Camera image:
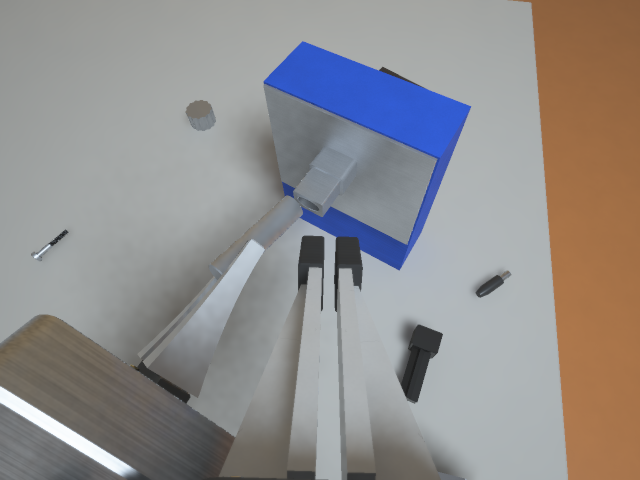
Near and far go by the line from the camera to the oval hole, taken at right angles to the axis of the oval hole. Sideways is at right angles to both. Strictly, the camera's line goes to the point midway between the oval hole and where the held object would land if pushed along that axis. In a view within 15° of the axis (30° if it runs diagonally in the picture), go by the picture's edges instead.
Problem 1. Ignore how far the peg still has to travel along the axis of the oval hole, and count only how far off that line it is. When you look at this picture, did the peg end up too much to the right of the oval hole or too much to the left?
left
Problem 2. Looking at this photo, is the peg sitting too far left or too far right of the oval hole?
It's sitting too far left.
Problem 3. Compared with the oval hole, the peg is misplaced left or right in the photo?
Left
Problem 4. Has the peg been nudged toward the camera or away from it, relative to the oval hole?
Away from it
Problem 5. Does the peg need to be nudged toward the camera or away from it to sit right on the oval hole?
Toward it
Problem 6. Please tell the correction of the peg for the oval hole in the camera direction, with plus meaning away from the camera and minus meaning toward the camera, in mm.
-5.8 mm
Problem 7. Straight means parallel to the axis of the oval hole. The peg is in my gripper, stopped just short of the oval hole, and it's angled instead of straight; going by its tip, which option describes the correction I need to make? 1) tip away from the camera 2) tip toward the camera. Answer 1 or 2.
2
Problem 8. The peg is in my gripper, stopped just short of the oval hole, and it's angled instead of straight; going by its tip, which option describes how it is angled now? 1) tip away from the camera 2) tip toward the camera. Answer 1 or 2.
1
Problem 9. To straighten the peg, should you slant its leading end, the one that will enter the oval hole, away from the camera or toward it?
toward
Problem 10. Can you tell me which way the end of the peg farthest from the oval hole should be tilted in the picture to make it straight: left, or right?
Right
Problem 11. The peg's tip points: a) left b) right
b
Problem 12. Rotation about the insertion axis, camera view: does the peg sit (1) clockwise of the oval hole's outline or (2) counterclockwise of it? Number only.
1
